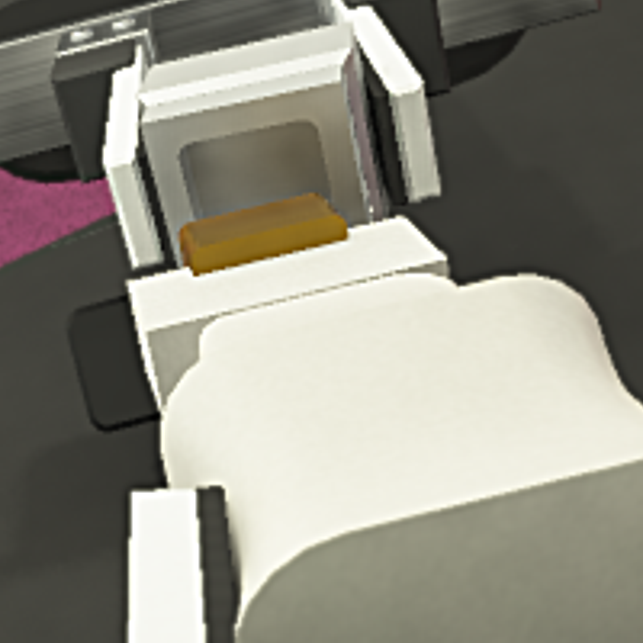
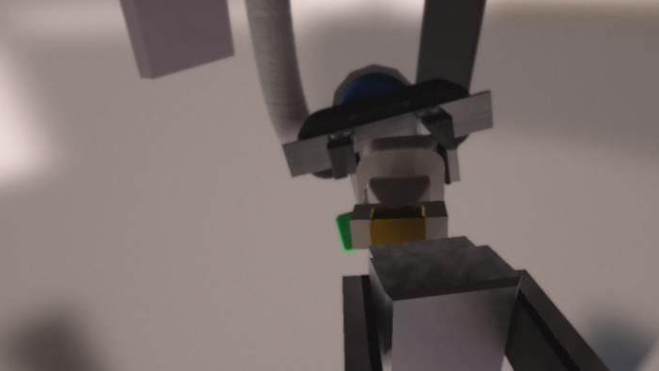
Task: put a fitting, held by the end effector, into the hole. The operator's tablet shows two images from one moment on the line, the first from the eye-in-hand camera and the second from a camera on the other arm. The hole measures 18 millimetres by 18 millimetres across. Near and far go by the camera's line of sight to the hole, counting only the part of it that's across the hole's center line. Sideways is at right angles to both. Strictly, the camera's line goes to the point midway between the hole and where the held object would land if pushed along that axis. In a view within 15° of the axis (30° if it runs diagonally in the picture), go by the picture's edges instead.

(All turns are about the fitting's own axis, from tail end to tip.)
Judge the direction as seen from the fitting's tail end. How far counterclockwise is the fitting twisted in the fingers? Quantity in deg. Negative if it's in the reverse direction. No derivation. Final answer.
8
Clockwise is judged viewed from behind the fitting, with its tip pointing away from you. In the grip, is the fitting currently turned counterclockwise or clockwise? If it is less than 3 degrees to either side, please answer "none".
Counterclockwise
